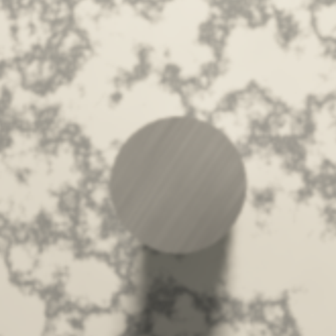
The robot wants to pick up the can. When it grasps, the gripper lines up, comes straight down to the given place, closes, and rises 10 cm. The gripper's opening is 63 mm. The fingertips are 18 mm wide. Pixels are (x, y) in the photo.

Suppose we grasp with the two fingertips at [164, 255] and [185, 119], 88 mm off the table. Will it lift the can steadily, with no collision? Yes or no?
Yes
